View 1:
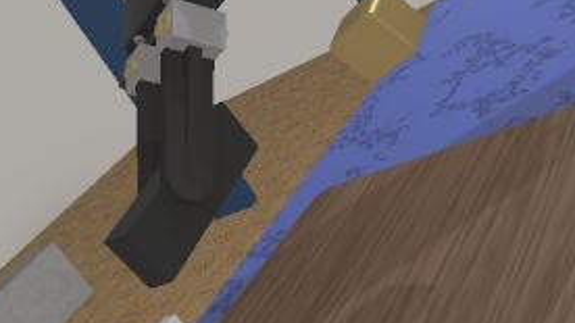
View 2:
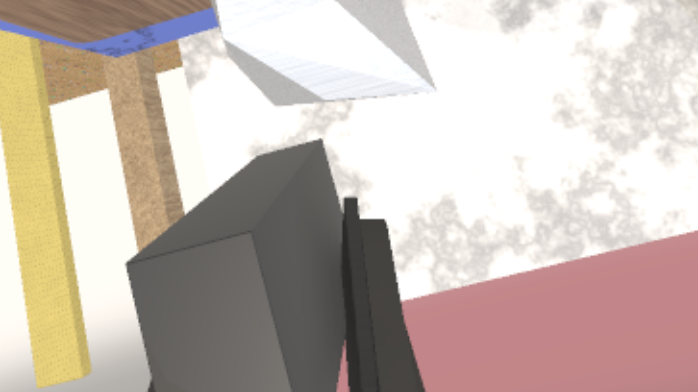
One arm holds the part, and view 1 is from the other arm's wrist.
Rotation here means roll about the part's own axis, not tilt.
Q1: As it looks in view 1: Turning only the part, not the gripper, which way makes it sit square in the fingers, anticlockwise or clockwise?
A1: anticlockwise
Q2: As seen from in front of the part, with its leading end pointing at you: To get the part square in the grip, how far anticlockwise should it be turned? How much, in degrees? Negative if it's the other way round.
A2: 16
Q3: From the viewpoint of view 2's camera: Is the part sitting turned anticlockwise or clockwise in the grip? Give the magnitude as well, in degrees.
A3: 16° anticlockwise
